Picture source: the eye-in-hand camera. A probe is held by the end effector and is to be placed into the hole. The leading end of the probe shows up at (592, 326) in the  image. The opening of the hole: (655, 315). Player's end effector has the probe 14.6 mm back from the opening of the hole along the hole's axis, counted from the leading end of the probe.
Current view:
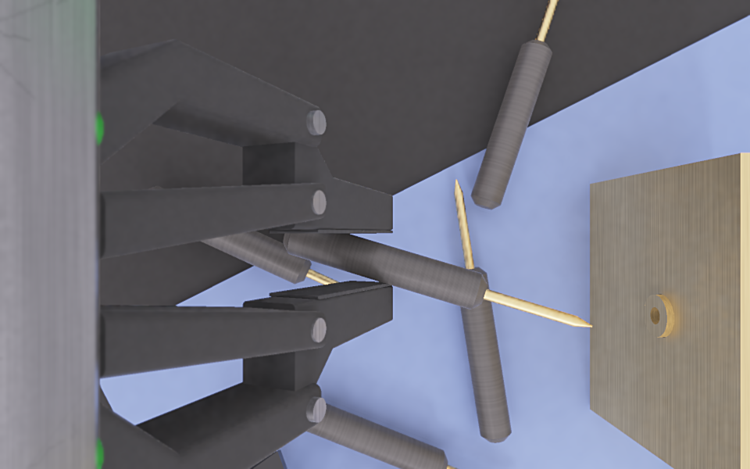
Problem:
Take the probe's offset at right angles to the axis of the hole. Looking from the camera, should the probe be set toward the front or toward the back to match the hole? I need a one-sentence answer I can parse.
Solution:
It should be set toward the front.
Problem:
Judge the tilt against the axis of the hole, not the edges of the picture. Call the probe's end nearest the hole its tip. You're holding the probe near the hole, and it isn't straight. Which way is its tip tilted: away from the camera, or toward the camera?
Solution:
toward
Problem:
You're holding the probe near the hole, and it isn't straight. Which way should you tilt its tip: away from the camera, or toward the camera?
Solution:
away
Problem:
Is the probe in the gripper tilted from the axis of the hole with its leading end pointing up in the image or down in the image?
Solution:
down
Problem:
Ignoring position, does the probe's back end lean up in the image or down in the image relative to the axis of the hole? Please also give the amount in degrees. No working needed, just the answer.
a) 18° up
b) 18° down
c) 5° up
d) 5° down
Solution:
a
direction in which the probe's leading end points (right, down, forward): [0.95, 0.28, -0.10]
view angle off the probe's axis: 73°
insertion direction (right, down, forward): [1.00, 0.00, 0.06]
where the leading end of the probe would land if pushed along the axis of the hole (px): (650, 325)
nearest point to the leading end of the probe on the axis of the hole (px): (595, 316)
